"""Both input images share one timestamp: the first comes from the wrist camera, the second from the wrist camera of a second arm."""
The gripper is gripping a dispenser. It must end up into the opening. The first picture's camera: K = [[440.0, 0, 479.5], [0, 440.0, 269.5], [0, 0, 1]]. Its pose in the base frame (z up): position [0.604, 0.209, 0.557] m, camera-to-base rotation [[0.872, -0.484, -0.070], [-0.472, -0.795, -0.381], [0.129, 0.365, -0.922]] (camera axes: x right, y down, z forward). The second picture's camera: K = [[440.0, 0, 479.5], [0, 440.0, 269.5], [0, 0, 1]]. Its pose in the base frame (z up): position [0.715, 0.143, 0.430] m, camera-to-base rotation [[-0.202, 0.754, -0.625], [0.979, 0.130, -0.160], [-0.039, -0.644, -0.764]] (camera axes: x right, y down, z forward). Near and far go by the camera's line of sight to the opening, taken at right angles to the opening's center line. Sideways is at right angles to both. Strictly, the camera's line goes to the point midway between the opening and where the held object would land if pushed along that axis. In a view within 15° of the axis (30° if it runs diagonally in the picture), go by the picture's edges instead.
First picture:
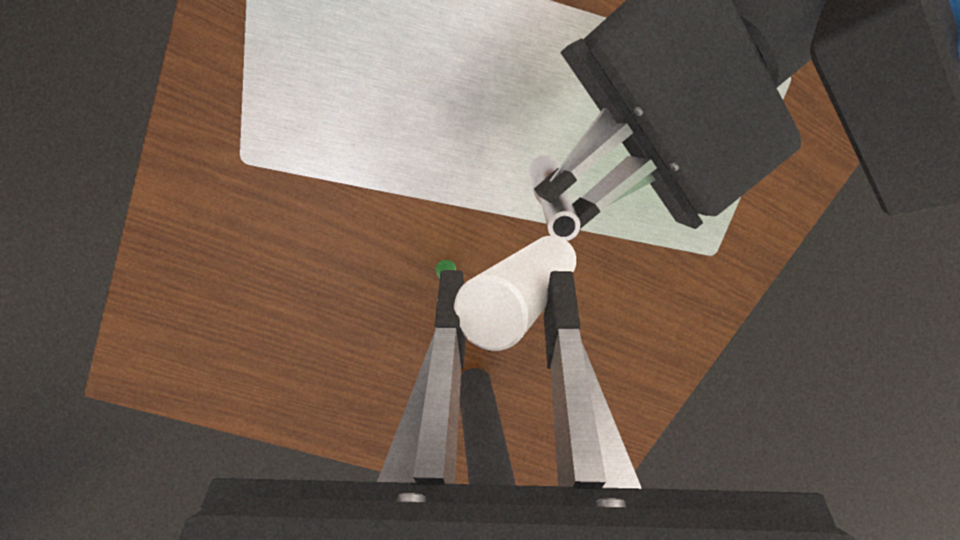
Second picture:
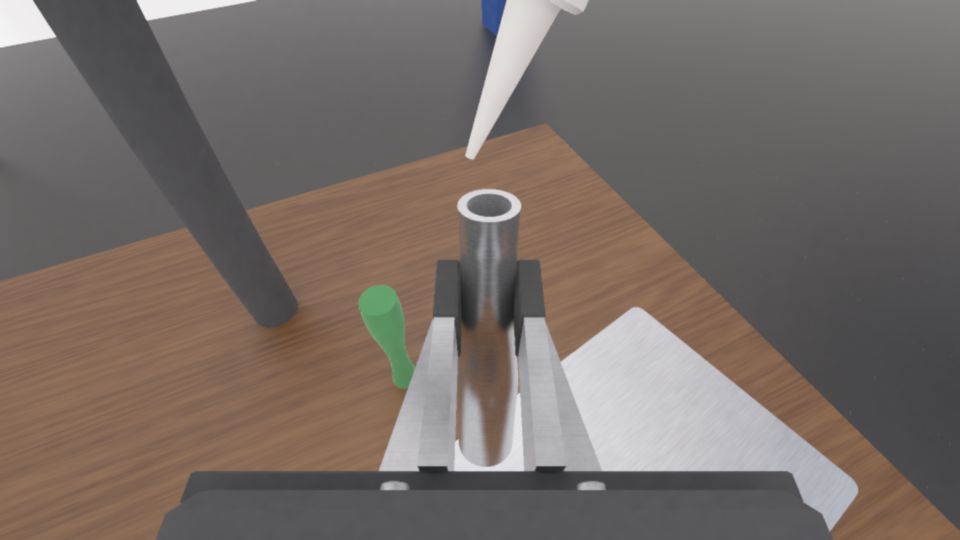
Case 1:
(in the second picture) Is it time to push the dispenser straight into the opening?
No. Swing the dispenser's tail end 23° left and 6° toward the camera, pivoting on its leading end. Move the dispenser 5 mm right and 3 mm toward the camera. Then slide it straight in.
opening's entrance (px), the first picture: (564, 226)
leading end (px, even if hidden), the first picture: (567, 246)
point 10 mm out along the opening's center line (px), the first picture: (566, 234)
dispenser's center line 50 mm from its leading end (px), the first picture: (543, 266)
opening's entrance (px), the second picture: (489, 204)
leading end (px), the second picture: (469, 157)
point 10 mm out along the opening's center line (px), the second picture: (489, 167)
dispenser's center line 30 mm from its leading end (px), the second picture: (525, 21)
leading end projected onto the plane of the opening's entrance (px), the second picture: (470, 198)
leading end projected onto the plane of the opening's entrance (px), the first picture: (564, 237)
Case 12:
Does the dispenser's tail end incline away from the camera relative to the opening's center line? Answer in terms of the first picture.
no
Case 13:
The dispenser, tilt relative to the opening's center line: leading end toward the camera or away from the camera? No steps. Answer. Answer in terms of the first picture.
away
